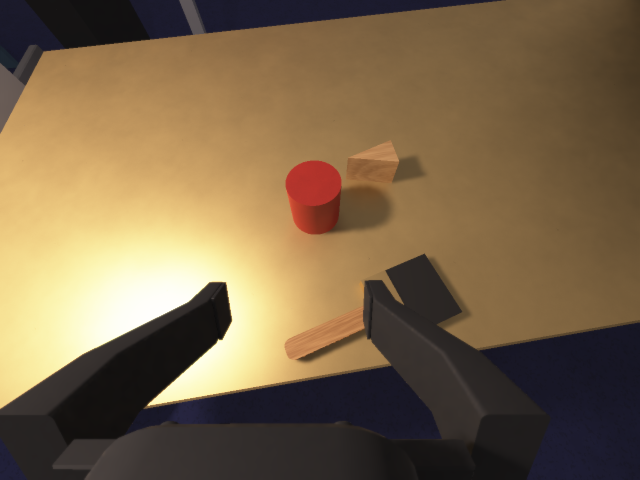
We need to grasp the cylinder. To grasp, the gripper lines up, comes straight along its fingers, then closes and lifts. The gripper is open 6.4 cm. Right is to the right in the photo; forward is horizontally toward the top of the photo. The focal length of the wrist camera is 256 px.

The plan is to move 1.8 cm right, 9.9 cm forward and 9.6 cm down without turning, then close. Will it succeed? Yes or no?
No
